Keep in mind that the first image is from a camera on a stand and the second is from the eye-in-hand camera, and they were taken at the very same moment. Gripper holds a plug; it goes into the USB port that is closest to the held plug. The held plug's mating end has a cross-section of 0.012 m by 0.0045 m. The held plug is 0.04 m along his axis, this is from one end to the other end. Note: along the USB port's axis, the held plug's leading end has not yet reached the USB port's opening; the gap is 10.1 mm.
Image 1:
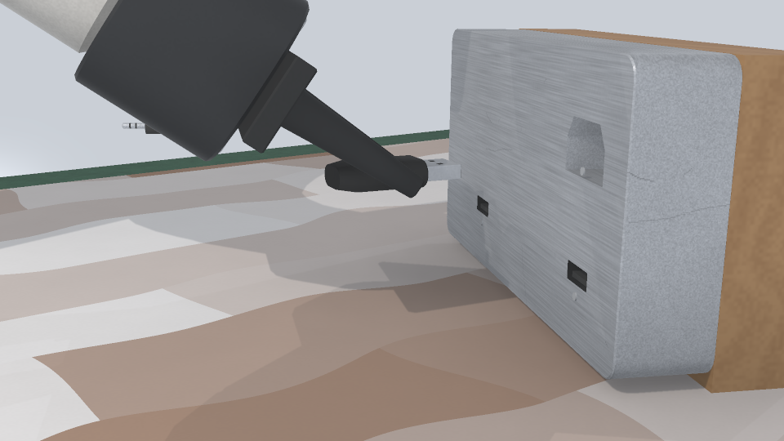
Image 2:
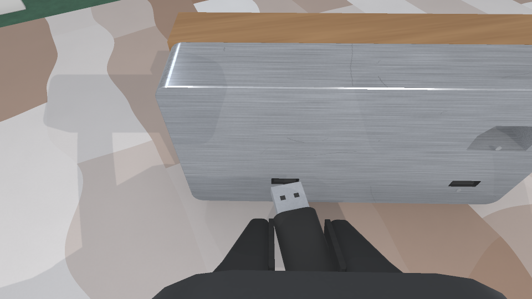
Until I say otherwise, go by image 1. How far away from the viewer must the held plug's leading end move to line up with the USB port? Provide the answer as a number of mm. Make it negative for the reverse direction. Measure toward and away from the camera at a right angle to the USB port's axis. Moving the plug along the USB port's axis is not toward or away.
+2
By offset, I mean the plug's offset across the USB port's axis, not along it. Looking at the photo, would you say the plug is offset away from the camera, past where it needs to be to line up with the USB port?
No
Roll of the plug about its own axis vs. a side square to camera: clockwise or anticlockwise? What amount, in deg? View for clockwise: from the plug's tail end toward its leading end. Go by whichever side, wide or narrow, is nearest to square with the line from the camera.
clockwise, 11°
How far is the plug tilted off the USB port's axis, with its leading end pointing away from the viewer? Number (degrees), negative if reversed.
+13
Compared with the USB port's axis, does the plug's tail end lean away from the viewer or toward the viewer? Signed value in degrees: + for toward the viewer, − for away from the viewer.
+13
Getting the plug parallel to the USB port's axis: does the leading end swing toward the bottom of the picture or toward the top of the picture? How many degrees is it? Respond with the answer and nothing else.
down, 3°
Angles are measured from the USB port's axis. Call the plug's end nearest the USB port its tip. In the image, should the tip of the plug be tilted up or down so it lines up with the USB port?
down
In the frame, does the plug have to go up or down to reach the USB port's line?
It has to go down in the frame.
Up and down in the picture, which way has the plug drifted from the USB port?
Up
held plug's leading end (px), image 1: (452, 168)
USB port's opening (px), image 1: (482, 206)
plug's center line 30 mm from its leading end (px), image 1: (362, 174)
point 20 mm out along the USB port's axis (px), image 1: (420, 207)
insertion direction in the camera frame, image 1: [0.98, -0.03, 0.19]
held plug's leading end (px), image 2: (285, 186)
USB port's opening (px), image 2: (285, 181)
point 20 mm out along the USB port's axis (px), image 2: (286, 223)
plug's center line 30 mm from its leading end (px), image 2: (308, 263)
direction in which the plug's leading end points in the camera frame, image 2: [-0.21, -0.77, 0.60]
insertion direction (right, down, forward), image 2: [0.02, -0.78, 0.62]
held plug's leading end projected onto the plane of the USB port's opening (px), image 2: (285, 165)
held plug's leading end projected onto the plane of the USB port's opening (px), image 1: (483, 167)
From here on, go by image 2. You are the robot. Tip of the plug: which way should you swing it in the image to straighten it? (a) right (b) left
a
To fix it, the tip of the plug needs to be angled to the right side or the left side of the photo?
It needs to be angled to the right side.
